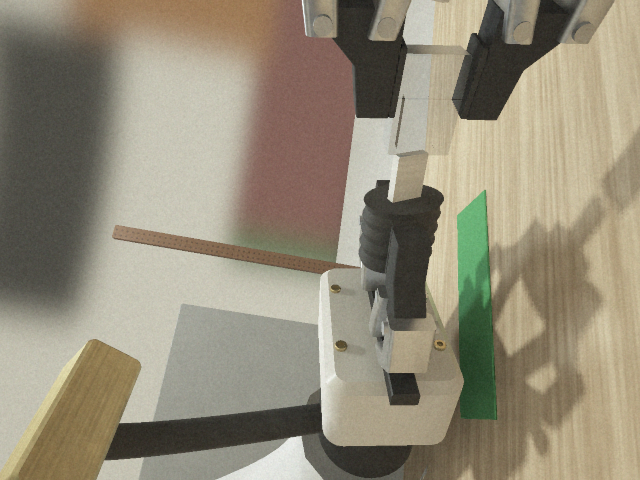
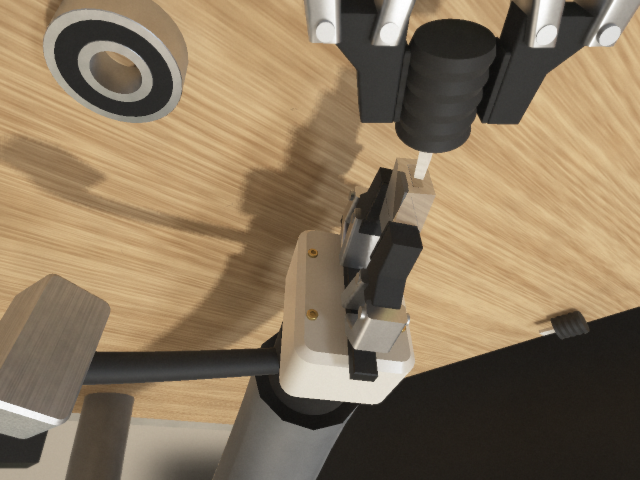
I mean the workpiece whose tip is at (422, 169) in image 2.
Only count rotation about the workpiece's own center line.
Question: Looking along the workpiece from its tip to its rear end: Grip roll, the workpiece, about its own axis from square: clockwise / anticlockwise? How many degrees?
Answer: 23° anticlockwise
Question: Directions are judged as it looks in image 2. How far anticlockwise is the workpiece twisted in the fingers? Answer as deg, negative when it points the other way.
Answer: -23
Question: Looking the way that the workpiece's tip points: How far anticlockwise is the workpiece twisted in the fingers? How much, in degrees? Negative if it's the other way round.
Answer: -23
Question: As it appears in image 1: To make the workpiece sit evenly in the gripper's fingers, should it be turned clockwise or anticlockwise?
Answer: clockwise
